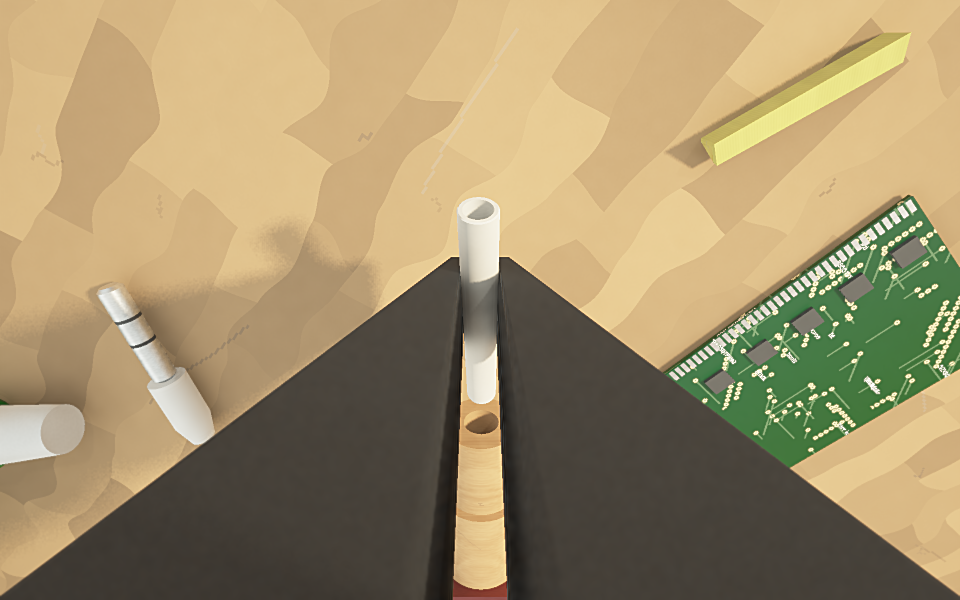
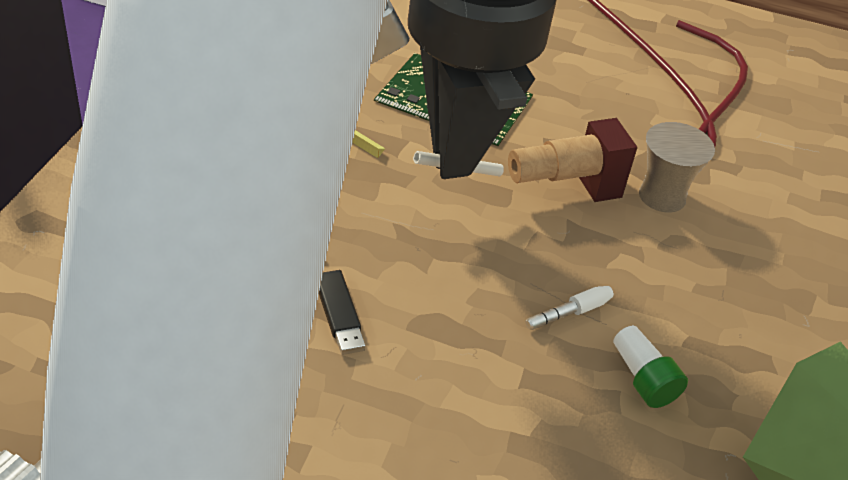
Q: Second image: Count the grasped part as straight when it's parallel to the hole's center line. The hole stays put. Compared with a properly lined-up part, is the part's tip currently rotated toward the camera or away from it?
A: The tip is rotated 15° away from the camera.
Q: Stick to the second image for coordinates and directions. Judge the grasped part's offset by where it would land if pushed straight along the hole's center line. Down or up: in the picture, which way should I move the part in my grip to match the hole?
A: up
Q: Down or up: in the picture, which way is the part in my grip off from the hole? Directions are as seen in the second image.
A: down
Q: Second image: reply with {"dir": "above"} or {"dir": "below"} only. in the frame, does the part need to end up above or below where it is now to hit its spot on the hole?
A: {"dir": "above"}
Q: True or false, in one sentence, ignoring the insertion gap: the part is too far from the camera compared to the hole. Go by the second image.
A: True, it is too far from the camera.
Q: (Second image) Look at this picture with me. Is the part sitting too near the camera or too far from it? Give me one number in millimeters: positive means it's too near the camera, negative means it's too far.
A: -1 mm
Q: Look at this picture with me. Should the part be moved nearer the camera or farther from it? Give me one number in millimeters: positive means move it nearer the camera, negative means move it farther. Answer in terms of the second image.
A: +1 mm
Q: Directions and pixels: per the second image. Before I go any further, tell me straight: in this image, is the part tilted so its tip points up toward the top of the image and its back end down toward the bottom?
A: No
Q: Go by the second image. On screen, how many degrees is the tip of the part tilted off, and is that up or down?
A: 14°, down
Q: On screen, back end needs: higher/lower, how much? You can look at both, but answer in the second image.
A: Lower, 14°
